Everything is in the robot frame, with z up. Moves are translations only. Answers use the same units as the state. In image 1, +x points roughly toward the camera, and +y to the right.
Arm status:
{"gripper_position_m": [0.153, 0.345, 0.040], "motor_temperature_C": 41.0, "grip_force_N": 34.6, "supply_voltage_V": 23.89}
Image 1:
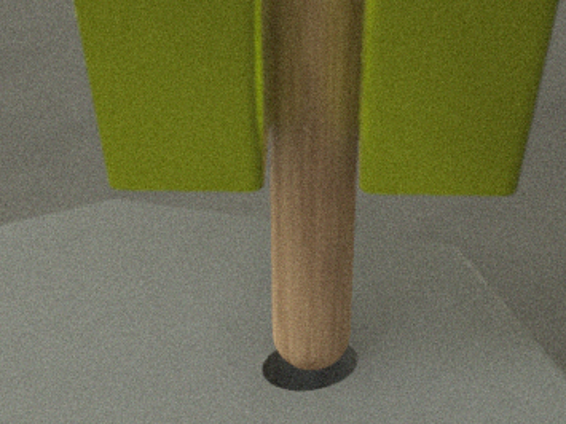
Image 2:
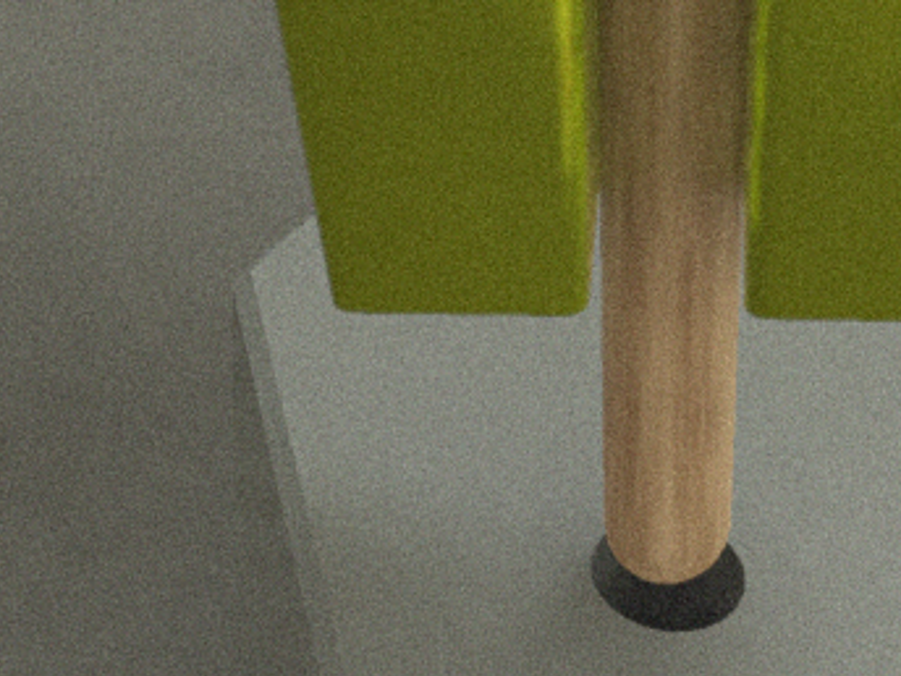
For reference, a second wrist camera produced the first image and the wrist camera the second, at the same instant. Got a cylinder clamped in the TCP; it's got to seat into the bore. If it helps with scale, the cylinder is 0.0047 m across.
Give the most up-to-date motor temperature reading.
41.0 C
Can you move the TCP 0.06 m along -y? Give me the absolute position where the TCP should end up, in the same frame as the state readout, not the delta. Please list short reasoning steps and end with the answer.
Now at [0.153, 0.345, 0.040]
Move by [0.000, -0.060, 0.000]
x: 0.153 + 0.000 = 0.153
y: 0.345 - 0.060 = 0.285
z: 0.040 + 0.000 = 0.040
=> [0.153, 0.285, 0.040]
